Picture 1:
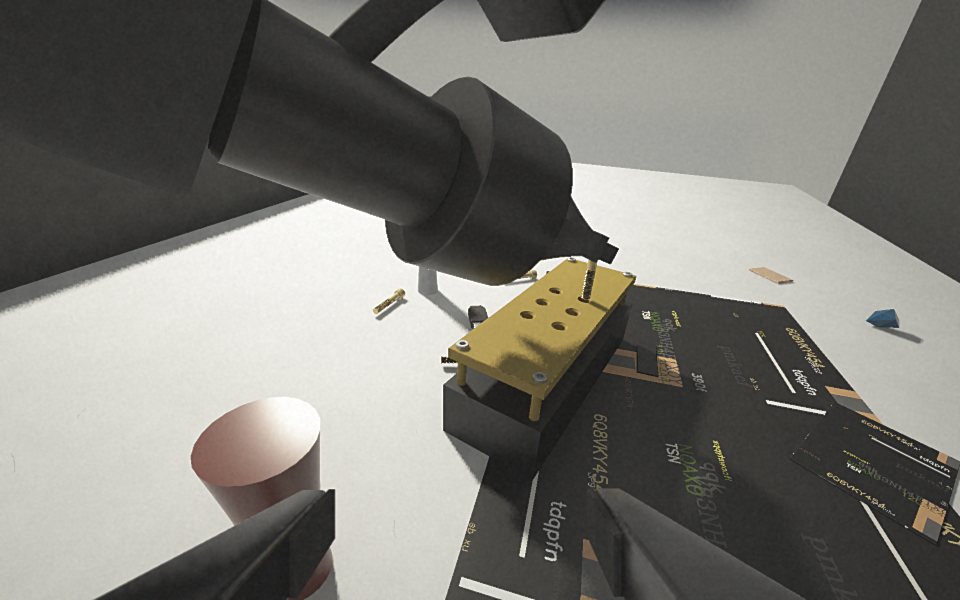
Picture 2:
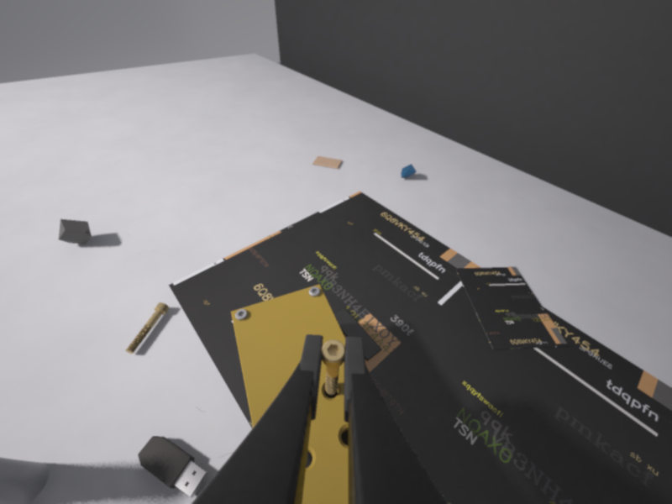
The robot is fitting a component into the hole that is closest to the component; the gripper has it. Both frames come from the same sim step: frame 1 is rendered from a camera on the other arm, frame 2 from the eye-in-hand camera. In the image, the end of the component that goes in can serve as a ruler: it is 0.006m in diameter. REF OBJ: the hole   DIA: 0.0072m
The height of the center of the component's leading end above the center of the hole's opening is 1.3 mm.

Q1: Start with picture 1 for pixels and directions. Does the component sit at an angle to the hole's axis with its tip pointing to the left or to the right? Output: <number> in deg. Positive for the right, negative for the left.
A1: 0
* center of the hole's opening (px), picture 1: (585, 299)
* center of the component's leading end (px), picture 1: (585, 297)
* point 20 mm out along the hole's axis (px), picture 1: (590, 271)
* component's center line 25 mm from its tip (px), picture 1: (592, 262)
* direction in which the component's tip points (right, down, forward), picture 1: [-0.05, 0.88, 0.48]
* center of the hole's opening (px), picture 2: (331, 389)
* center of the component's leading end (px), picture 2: (331, 388)
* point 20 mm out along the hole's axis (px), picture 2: (332, 373)
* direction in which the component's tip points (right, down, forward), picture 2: [-0.03, 0.70, 0.71]
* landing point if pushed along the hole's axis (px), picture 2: (331, 389)
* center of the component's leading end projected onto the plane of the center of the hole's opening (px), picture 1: (585, 299)
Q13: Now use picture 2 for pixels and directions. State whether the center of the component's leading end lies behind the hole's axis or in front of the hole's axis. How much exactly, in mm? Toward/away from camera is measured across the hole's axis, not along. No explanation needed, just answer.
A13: behind, 0.3 mm
